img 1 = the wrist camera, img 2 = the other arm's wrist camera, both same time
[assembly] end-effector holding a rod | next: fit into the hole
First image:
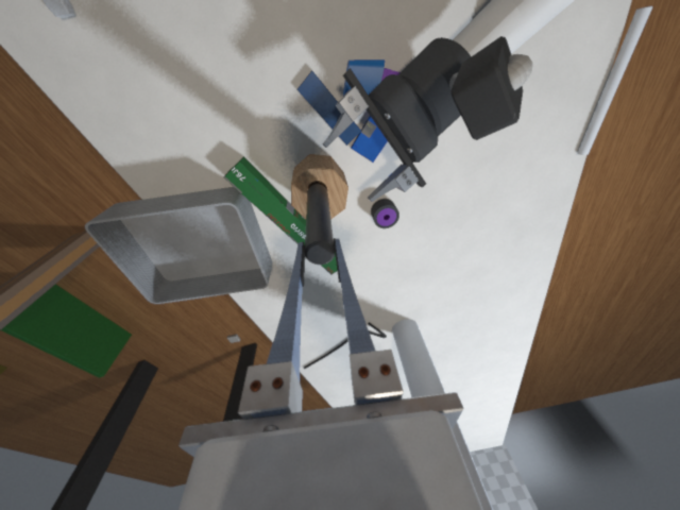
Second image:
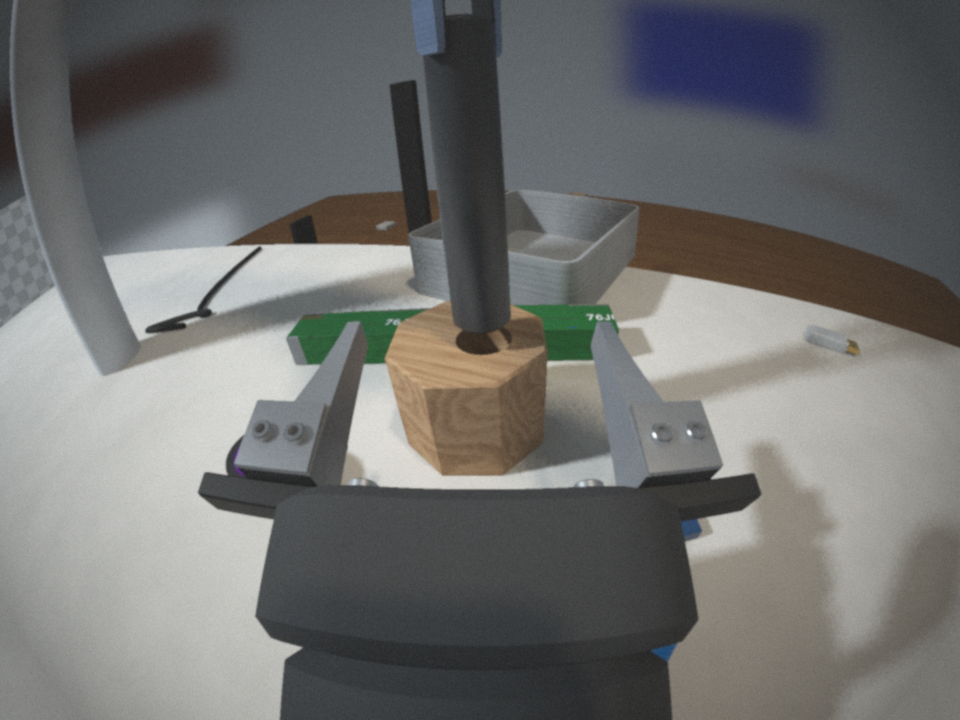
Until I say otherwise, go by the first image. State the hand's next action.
It's lined up and straight, so guide it straight in.
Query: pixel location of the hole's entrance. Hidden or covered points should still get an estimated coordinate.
(317, 190)
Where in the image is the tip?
(317, 193)
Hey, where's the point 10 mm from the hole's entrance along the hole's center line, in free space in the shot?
(317, 194)
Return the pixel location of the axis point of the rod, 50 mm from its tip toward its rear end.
(318, 217)
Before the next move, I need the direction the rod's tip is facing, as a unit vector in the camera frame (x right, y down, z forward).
[-0.09, -0.61, 0.79]
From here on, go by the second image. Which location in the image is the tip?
(482, 321)
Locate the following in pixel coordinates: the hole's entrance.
(483, 338)
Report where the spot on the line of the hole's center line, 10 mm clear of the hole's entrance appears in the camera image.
(481, 316)
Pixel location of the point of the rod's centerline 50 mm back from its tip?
(470, 188)
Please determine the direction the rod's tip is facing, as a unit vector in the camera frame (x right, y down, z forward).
[0.07, 0.81, 0.58]
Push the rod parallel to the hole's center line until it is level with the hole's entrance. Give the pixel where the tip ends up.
(483, 338)
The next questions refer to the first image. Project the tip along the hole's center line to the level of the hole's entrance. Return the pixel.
(317, 190)
